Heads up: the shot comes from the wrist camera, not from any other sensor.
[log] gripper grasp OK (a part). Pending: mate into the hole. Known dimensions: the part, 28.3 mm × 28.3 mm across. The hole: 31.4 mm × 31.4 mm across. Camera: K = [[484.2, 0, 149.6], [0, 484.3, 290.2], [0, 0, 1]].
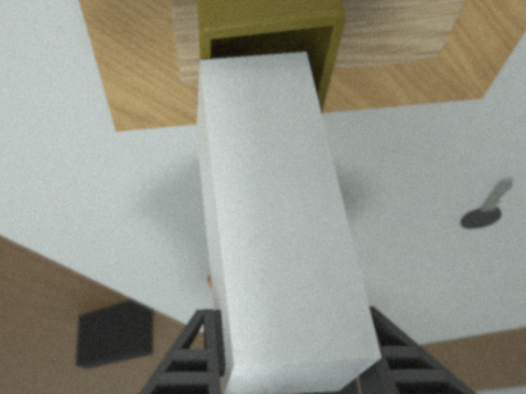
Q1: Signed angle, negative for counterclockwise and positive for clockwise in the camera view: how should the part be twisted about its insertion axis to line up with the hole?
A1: -4°

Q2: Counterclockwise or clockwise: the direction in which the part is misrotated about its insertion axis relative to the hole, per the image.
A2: clockwise

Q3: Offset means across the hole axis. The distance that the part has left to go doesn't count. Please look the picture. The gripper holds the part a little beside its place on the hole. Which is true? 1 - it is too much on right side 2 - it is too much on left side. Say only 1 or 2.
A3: 2

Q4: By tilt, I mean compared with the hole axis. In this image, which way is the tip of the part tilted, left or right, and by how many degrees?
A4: Left, 3 degrees

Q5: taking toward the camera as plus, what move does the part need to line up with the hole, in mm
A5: +2.6 mm

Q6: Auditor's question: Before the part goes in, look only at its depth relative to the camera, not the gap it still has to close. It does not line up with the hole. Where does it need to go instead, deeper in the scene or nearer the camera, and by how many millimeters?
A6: Nearer the camera, 2.6 mm

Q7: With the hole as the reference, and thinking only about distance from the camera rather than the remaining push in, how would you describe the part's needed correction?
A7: Closer to the camera
